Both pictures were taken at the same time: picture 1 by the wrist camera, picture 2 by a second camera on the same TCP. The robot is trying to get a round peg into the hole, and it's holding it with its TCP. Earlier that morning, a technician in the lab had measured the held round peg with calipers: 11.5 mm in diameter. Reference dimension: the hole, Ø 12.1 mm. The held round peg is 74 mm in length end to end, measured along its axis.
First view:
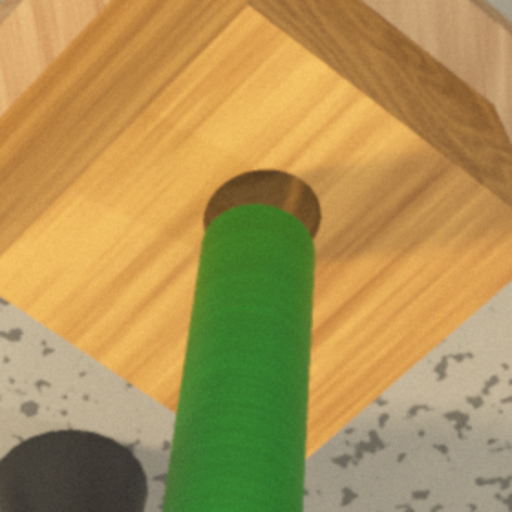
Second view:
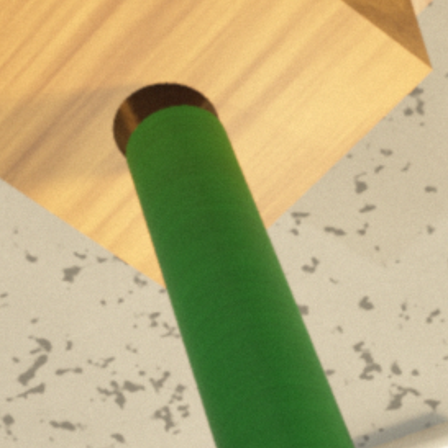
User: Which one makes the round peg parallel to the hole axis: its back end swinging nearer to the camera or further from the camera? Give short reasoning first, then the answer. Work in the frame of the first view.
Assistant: If it were straight, the round peg would be seen about 35° from end-on
It's seen about 31° from end-on
Its back end leans 35 - 31 = 4° nearer to the camera, so its tip points further from the camera
=> Further
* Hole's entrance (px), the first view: [262, 219]
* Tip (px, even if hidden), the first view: [258, 246]
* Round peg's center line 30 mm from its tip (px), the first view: [240, 425]
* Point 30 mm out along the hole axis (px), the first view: [303, 403]
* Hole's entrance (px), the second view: [166, 128]
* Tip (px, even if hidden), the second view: [174, 143]
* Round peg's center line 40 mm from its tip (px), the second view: [261, 384]
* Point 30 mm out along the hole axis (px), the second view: [173, 288]
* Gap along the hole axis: 4.1 mm
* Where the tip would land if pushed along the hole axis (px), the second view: [173, 123]
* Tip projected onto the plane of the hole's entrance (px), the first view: [253, 224]
